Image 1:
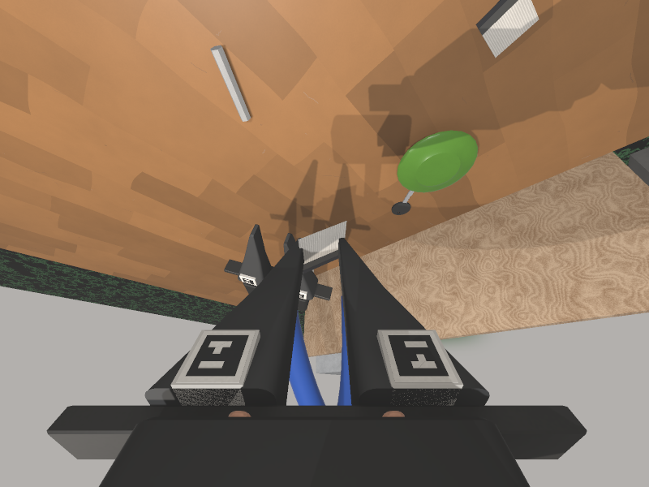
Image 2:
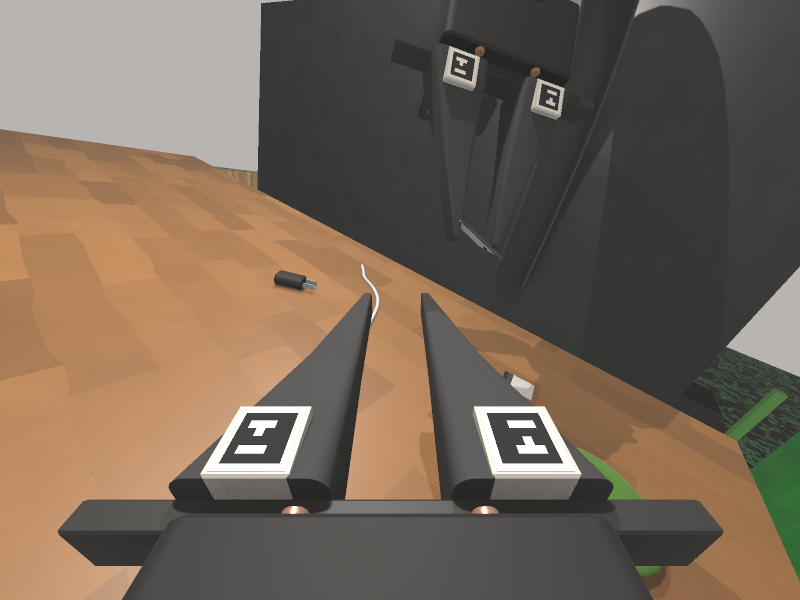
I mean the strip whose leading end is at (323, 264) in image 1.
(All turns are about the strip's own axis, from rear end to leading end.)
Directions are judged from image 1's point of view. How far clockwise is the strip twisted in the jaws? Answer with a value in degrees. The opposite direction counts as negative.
-27.7
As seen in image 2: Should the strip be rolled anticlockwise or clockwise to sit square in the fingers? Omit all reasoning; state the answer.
anticlockwise
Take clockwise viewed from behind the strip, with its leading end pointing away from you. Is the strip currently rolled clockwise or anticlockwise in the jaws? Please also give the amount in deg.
27.7 degrees anticlockwise
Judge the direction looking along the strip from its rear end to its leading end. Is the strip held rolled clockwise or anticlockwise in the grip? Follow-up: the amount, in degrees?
27.7 degrees anticlockwise
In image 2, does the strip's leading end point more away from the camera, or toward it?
toward
